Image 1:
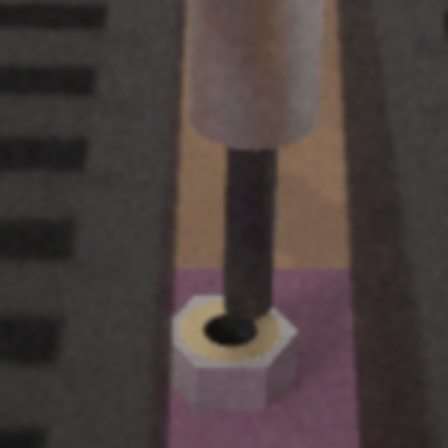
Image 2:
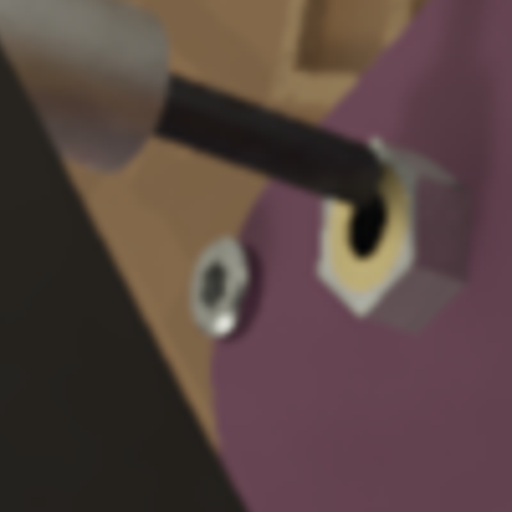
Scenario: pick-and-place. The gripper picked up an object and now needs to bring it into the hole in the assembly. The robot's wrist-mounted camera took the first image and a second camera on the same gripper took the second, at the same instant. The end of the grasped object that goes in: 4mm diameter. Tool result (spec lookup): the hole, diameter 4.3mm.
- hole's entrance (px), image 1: (230, 330)
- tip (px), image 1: (247, 311)
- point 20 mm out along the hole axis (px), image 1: (236, 109)
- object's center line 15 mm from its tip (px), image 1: (252, 148)
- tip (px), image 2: (369, 179)
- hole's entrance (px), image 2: (367, 225)
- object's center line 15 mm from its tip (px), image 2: (166, 105)
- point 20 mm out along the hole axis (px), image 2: (91, 126)
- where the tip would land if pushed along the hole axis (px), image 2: (371, 180)
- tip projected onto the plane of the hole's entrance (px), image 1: (247, 312)
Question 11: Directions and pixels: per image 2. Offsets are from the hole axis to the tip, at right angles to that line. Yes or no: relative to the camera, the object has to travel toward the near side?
Yes
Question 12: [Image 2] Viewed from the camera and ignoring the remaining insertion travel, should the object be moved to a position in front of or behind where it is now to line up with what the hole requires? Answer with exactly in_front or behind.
in_front
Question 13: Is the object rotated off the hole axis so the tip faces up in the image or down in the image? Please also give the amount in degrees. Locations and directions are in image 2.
0.0°
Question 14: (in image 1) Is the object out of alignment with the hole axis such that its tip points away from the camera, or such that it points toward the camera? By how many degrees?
0.0°
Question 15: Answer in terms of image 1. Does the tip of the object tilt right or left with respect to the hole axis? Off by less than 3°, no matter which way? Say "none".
none
